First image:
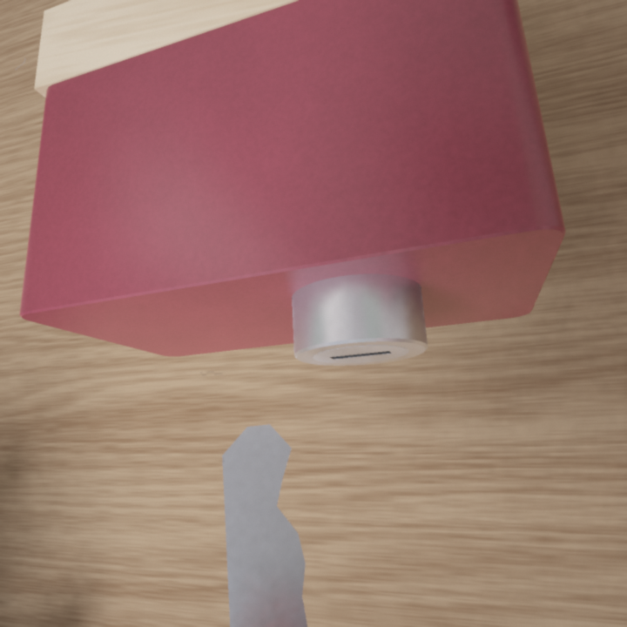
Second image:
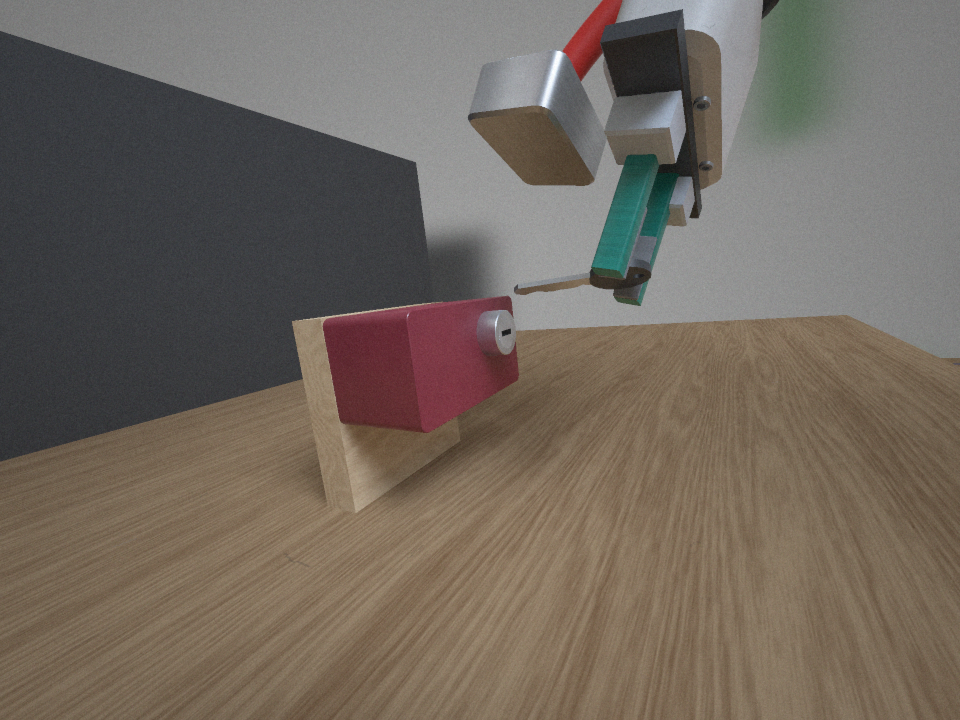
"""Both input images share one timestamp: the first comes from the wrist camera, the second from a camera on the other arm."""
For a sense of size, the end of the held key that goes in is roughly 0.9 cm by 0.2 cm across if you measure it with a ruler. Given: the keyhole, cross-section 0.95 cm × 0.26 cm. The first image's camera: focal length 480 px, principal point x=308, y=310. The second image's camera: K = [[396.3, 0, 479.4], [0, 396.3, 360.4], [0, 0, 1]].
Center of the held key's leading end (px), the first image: x=259, y=426
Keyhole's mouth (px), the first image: x=360, y=355
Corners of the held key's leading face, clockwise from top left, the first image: x=247, y=426, x=269, y=424, x=270, y=426, x=248, y=428
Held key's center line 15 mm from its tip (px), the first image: x=268, y=563
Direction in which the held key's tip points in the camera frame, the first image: [-0.11, -0.94, 0.33]
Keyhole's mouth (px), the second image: x=506, y=332
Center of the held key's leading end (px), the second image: x=515, y=291
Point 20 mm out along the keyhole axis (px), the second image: x=547, y=330
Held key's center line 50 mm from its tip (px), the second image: x=644, y=271
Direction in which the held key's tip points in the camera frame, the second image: [-0.89, 0.06, 0.45]
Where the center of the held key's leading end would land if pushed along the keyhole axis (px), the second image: x=492, y=293
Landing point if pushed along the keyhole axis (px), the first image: x=257, y=340

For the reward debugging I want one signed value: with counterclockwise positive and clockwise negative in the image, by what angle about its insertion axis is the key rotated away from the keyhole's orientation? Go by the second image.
-22°

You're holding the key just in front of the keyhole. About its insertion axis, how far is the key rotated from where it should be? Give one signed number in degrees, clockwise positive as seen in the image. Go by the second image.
+22°

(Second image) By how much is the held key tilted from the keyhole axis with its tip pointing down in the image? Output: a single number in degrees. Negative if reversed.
3

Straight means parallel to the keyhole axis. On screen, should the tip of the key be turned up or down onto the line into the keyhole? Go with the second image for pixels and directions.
up

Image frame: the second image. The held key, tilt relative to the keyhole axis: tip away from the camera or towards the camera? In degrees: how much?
Towards, 4°

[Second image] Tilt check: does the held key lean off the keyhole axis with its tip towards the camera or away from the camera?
Towards

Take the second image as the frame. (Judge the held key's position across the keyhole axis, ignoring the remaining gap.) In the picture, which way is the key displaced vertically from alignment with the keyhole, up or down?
Up

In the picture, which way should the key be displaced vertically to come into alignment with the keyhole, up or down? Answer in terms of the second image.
Down

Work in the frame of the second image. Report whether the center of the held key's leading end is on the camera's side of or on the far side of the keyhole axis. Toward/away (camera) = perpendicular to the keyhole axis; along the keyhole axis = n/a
Camera's side

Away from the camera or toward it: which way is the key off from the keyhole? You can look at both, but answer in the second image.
toward
